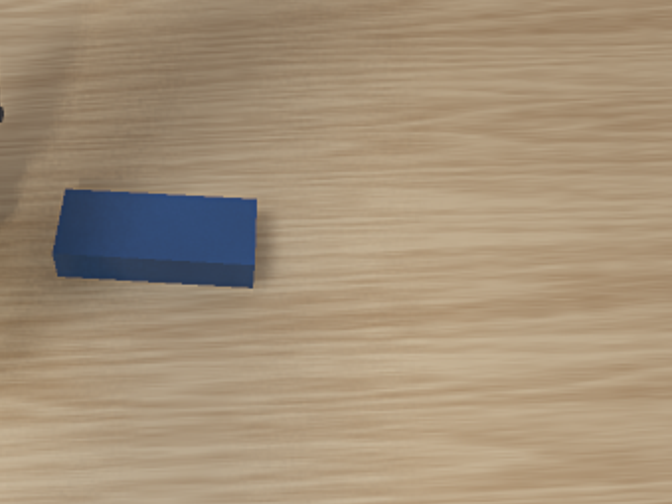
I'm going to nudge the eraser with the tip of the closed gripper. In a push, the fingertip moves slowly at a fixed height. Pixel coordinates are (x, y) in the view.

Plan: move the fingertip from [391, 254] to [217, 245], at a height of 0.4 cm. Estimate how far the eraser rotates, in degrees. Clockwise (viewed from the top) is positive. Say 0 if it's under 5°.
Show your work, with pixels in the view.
In the view, it goes mostly left.
The center of mass is at [157, 237].
The push's line passes through the center of mass.
Pushing left, through the center of mass, slides it with almost no turn.
Answer: 0
